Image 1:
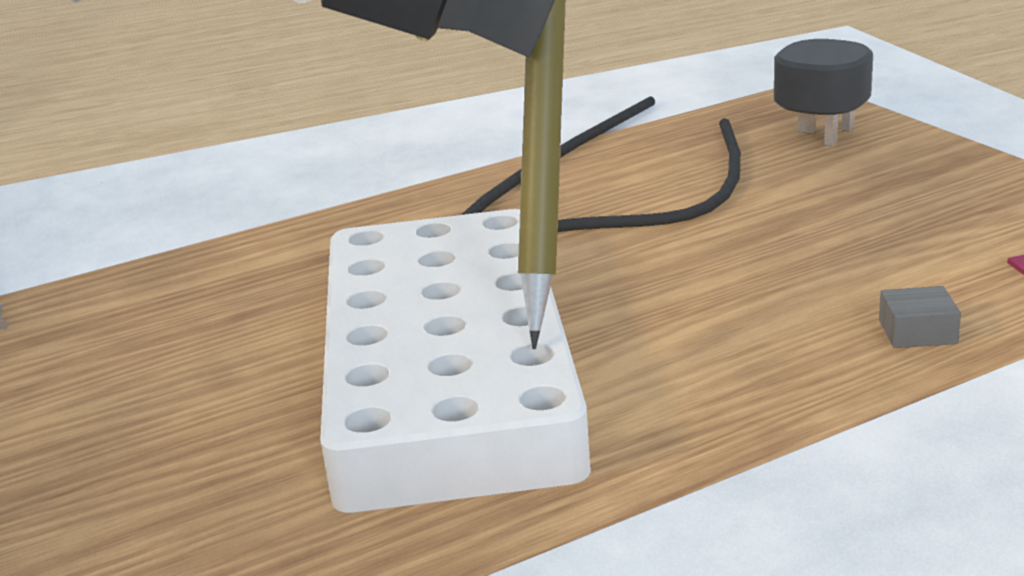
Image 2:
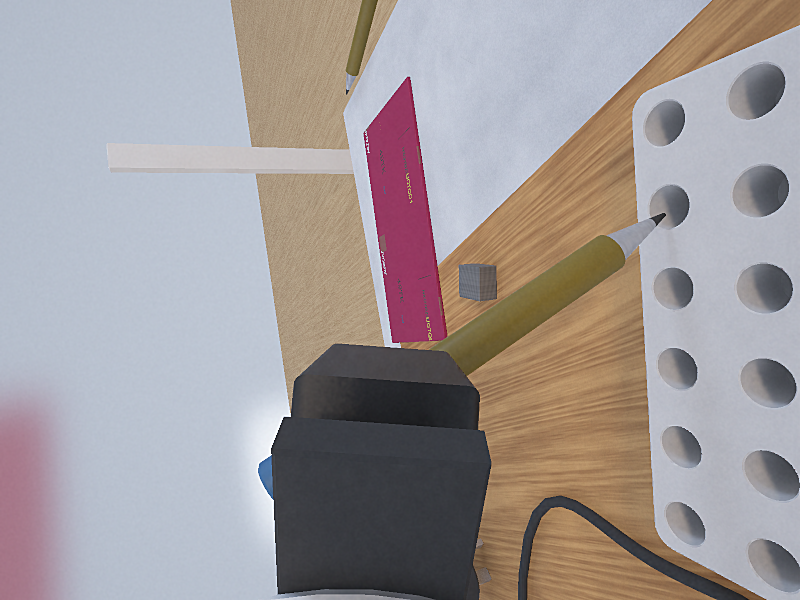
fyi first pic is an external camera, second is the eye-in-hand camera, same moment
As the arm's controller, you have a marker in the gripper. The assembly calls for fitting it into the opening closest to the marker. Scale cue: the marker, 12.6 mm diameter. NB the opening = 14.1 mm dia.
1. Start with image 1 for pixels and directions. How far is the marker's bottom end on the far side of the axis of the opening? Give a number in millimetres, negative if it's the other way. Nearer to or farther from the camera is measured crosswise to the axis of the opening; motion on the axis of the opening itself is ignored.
+2.3
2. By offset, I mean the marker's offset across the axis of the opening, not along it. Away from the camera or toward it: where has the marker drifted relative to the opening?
Away from it
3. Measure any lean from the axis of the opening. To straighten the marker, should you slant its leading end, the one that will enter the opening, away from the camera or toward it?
away
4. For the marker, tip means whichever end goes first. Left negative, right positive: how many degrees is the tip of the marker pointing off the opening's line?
-7°
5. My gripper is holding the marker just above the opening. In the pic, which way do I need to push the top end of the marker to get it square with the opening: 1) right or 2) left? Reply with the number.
2
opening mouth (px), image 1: (532, 354)
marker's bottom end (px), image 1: (534, 349)
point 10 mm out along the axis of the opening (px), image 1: (529, 327)
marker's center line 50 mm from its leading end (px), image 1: (539, 196)
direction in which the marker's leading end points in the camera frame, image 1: [-0.04, 1.00, 0.00]
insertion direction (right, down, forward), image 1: [0.08, 0.89, 0.45]
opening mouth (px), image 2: (667, 207)
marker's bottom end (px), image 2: (664, 214)
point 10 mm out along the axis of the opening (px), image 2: (646, 207)
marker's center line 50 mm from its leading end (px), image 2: (548, 293)
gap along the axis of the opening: 0.4 mm
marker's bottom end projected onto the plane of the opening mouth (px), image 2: (665, 214)
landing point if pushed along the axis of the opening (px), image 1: (534, 350)
